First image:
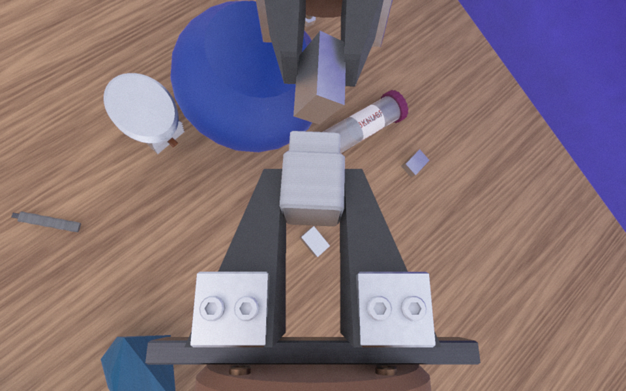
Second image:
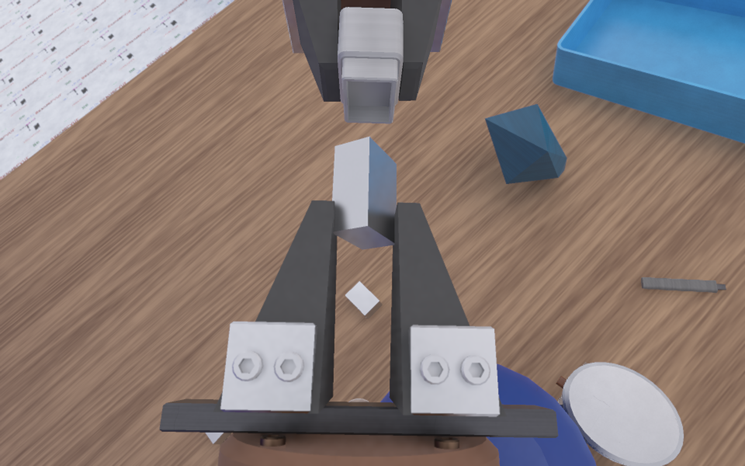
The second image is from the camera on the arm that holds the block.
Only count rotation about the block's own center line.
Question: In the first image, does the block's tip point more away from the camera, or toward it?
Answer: toward
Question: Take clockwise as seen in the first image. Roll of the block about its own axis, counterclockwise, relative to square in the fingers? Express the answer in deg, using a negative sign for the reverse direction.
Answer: -30
